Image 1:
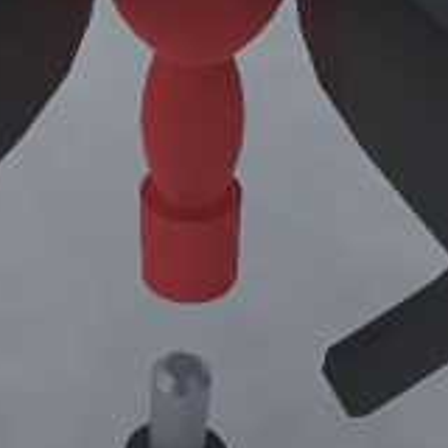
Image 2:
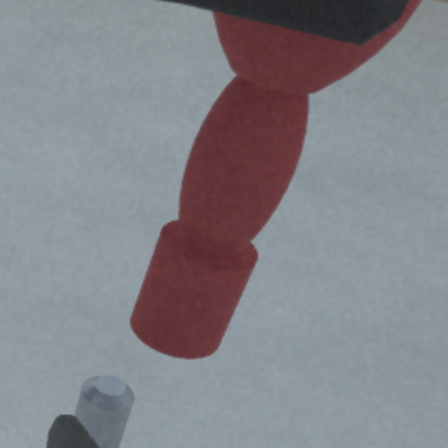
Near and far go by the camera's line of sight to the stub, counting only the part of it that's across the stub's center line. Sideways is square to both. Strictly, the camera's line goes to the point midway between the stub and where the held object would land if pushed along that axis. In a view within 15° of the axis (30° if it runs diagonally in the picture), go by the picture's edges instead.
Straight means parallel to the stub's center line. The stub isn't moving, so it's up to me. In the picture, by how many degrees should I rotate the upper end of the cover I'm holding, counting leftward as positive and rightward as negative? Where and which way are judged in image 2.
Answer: 3°
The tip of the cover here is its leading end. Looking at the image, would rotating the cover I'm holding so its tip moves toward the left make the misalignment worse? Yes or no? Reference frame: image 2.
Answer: Yes
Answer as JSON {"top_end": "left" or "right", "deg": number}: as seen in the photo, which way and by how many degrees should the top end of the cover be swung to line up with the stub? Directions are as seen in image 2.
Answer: {"top_end": "left", "deg": 3}
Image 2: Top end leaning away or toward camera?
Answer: away
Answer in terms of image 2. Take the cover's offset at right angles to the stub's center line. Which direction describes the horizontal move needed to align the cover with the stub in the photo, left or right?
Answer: Left
